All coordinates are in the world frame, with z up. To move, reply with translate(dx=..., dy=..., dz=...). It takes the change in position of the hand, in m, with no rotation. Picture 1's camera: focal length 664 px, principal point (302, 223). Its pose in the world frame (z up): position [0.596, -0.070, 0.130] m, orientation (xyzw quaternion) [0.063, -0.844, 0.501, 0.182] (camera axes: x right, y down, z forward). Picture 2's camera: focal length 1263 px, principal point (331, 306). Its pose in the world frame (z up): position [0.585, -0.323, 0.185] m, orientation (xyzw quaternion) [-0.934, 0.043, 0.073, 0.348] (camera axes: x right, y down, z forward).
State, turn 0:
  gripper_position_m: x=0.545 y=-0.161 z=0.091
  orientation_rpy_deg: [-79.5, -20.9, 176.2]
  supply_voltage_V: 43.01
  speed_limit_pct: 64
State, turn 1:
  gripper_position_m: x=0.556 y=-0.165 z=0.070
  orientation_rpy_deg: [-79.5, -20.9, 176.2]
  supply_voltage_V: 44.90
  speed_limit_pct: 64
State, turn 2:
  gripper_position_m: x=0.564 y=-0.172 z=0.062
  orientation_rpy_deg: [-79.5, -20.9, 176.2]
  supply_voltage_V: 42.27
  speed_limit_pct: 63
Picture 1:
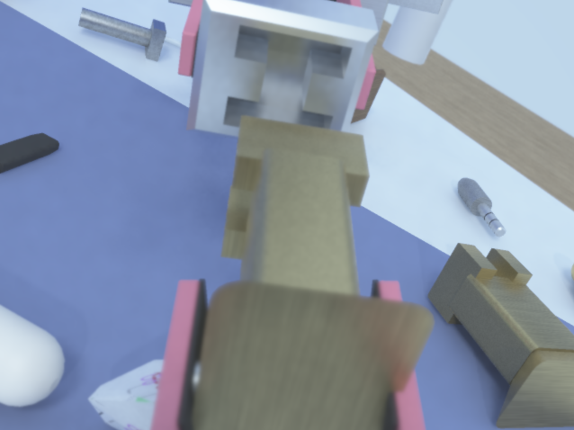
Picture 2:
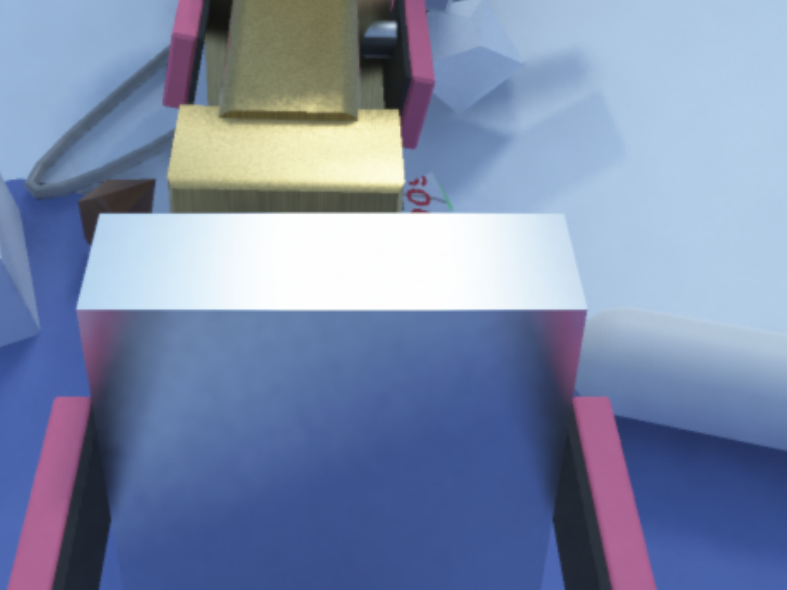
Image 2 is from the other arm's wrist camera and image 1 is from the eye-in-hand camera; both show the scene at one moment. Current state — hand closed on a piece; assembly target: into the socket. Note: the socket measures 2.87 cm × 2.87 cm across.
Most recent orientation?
[-79.5, -20.9, 176.2]
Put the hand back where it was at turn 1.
translate(dx=-0.008, dy=0.007, dz=0.008)
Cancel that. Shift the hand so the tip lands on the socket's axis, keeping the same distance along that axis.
translate(dx=0.005, dy=0.002, dz=0.009)
